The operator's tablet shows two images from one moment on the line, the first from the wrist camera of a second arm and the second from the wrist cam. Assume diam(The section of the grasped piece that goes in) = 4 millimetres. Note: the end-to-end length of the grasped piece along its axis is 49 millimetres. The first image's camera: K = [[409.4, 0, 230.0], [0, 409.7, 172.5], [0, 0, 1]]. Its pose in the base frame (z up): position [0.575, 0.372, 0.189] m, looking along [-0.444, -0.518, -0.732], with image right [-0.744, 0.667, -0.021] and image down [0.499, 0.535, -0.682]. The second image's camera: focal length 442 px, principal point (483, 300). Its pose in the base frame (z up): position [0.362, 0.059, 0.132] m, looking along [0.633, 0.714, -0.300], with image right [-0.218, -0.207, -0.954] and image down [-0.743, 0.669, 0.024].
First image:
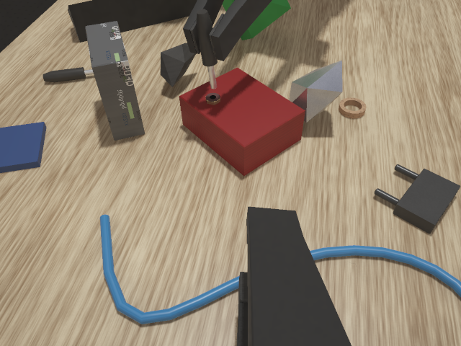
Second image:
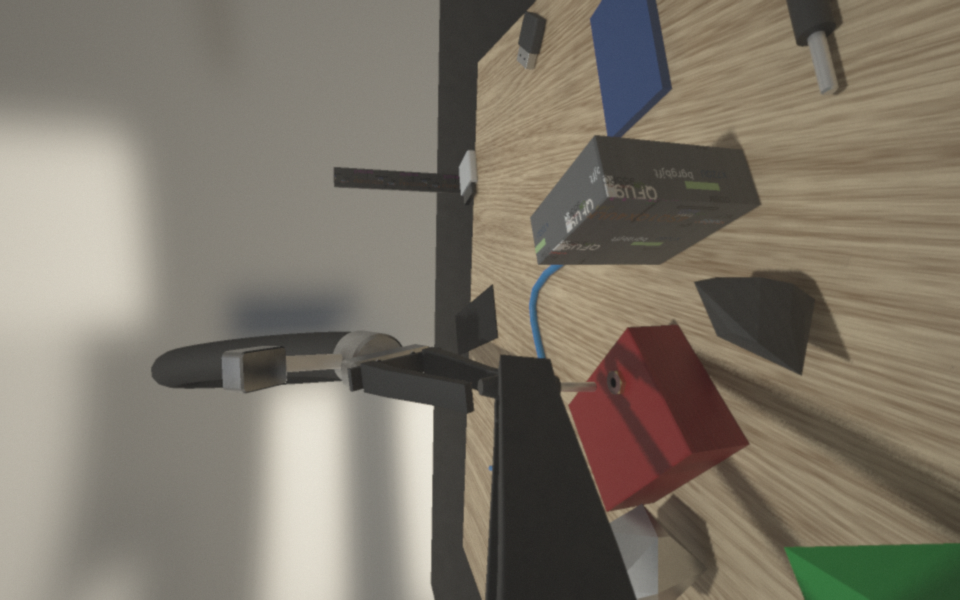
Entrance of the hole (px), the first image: (212, 97)
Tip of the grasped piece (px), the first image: (214, 87)
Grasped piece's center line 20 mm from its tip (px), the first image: (209, 59)
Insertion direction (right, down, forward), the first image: [0.02, 0.68, 0.73]
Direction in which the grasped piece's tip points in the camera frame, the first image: [0.11, 0.70, 0.70]
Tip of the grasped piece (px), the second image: (594, 386)
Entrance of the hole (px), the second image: (613, 382)
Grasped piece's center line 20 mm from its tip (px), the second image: (551, 386)
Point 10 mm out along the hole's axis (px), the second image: (592, 384)
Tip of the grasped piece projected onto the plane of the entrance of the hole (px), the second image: (612, 385)
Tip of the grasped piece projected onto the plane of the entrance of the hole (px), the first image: (214, 98)

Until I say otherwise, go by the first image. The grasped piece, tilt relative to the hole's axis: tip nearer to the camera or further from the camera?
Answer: Nearer

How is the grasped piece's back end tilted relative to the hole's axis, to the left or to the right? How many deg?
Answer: 5° left

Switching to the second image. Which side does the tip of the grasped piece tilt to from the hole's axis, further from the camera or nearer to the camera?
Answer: Further
